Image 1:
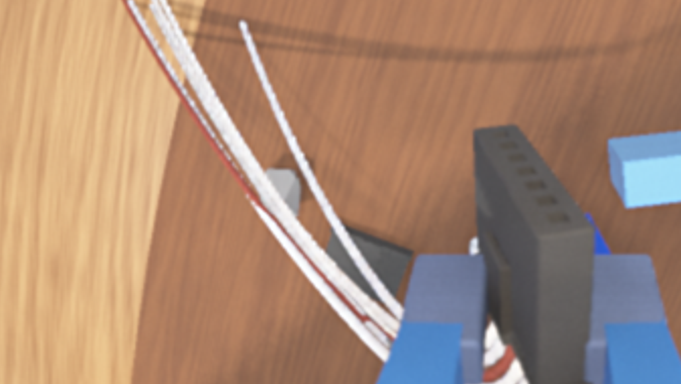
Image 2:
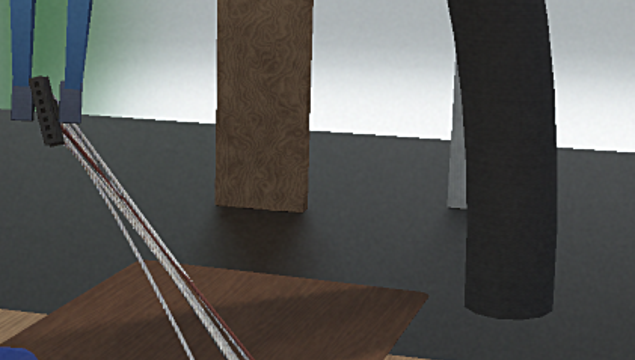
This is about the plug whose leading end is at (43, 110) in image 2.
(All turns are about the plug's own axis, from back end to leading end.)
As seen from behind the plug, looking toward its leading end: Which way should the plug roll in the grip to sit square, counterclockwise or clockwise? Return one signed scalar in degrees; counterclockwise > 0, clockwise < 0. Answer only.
17
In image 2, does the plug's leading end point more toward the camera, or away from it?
Toward
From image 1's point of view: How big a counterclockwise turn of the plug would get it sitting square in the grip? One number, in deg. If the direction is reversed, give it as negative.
-17
